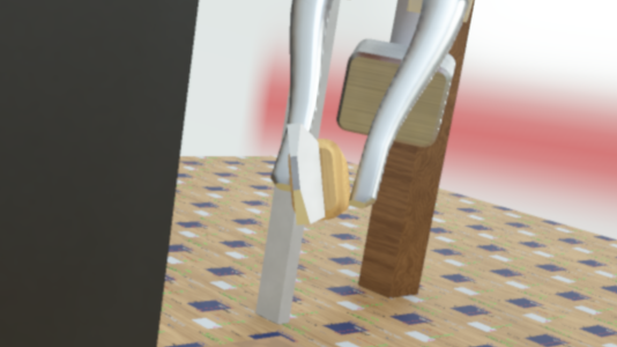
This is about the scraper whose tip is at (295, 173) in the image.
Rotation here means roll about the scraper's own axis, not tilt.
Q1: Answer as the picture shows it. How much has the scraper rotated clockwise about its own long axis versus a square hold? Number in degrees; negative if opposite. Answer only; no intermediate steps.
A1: -19
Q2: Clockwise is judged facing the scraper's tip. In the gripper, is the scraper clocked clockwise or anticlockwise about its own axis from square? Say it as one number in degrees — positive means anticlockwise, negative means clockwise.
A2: 19
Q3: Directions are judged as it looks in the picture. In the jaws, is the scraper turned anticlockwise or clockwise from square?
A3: Anticlockwise
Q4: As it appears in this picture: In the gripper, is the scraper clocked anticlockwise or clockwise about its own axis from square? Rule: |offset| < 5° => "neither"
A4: Anticlockwise
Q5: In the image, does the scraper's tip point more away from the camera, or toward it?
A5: Toward
